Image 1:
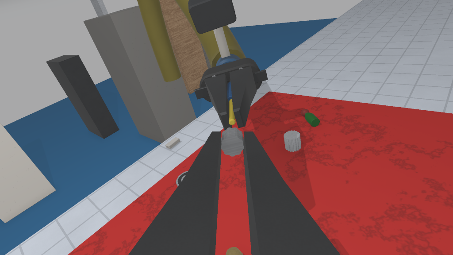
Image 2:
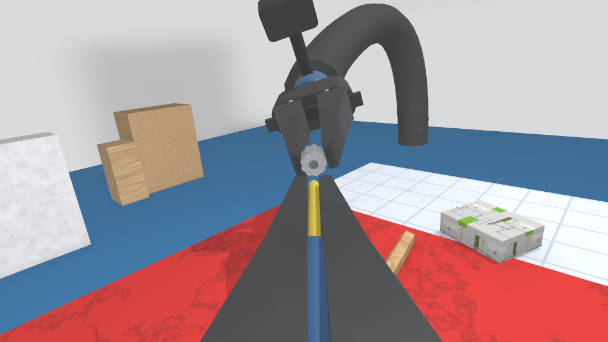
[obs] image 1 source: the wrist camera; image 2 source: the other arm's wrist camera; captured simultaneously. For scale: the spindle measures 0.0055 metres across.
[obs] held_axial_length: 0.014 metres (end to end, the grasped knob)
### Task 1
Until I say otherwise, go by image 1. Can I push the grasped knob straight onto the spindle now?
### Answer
Yes. It's lined up and straight, so push it straight on.
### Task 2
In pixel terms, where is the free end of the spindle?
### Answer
[232, 122]
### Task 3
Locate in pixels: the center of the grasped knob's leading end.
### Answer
[232, 136]
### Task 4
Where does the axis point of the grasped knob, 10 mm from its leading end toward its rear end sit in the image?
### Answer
[232, 143]
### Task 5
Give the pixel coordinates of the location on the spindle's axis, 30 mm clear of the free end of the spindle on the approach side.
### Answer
[232, 140]
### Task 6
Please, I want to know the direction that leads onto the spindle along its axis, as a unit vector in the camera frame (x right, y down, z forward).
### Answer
[0.02, -0.42, 0.91]
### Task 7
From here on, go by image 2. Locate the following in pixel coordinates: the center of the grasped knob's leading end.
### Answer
[313, 164]
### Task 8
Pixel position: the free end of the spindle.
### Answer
[313, 184]
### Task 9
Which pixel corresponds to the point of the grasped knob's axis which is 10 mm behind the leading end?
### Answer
[313, 158]
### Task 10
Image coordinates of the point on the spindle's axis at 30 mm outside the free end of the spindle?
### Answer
[313, 161]
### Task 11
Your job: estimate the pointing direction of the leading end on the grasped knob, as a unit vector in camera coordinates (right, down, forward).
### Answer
[-0.03, 0.42, -0.91]
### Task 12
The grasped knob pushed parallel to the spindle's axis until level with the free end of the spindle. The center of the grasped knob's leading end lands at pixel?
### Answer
[313, 184]
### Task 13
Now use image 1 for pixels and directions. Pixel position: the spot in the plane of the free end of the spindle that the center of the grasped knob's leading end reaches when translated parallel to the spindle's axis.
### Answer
[232, 122]
